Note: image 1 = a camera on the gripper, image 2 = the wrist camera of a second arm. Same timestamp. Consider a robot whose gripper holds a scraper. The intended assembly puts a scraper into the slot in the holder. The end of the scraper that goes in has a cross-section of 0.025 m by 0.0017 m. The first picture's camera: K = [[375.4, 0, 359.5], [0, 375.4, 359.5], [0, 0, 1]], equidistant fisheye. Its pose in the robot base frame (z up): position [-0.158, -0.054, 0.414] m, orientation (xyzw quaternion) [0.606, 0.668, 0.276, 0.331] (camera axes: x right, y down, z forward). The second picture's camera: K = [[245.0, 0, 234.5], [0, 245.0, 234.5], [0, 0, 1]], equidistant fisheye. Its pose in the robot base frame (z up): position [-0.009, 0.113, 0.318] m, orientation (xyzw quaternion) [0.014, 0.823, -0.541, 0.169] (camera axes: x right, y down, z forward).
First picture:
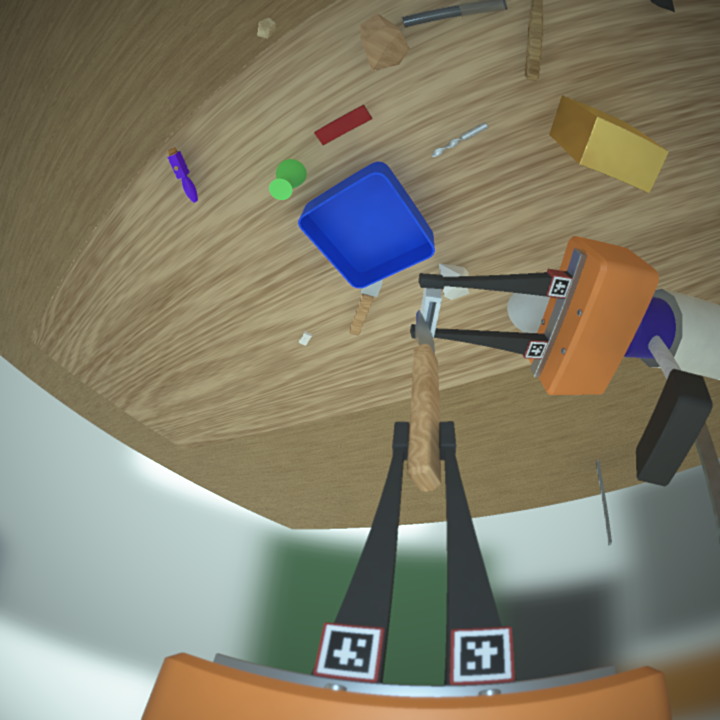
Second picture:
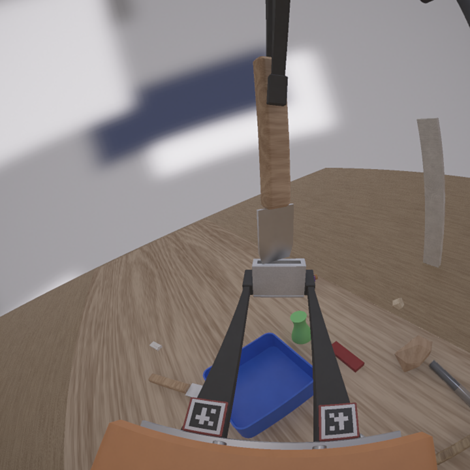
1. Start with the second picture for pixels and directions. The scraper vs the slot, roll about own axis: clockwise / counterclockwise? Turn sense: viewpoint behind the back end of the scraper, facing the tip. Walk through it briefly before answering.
Across its tip, its midline runs from x=262, y=264 to x=288, y=256
Matched to the slot, that would run from x=260, y=260 to x=291, y=260
So it's rolled about 33° counterclockwise
Answer: counterclockwise
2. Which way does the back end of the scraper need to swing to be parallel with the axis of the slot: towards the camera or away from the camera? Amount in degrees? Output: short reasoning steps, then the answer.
If it were straight, the scraper would be seen about 63° from end-on
It's seen about 62° from end-on
Its back end leans 63 - 62 = 1° towards the camera, so its tip points away from the camera
Answer: away, 1 degree
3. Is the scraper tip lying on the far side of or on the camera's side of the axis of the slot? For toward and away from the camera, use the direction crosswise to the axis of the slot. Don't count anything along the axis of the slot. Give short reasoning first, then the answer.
The second picture: tip at x=276, y=260, slot at x=279, y=262
The first picture: tip at x=425, y=322, slot at x=429, y=320
Let g be the gap along the axis, d the offset away from the second picture's camera, and s the offset to the right in the second picture
s ≈ -1.9 mm
In the second picture it looks 1.3 mm out along the axis: 0.88 g + 0.47 d = 1.3
In the first picture it looks -2.6 mm across the axis (right is positive): -0.98 d + 0.17 s = -2.6
Solving: g = 0.2 mm, d = 2.3 mm
Answer: far side
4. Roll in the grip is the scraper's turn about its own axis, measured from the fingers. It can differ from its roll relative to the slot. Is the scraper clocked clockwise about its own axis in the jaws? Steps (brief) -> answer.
Across its tip, its midline runs from x=262, y=264 to x=288, y=256
Square in the fingers, that would run from x=260, y=261 to x=291, y=258
So it's rolled about 23° counterclockwise
Answer: no
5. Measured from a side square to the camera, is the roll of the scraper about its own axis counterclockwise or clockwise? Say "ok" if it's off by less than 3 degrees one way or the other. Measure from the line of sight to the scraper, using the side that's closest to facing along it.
counterclockwise
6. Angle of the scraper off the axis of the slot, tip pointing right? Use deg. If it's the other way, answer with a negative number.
-1
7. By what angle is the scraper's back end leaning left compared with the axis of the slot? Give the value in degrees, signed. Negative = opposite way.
-1
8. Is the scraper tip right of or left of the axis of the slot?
left
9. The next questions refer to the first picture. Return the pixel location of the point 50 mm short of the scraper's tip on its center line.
x=425, y=370
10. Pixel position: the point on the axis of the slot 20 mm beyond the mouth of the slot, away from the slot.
x=429, y=337
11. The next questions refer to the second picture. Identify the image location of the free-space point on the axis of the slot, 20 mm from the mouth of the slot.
x=278, y=232
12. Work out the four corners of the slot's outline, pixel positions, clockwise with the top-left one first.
x=257, y=260, x=300, y=260, x=301, y=263, x=256, y=263
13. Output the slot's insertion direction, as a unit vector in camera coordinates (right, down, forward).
[0.07, 0.93, 0.36]
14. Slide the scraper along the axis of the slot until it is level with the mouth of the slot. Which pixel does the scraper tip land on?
x=276, y=260
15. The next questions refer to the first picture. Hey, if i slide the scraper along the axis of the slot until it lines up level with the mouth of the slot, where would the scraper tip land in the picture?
x=425, y=322
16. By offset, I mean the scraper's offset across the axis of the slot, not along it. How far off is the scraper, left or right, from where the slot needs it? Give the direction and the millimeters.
2.6 mm left
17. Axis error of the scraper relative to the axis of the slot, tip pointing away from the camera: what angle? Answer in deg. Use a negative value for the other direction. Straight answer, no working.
1
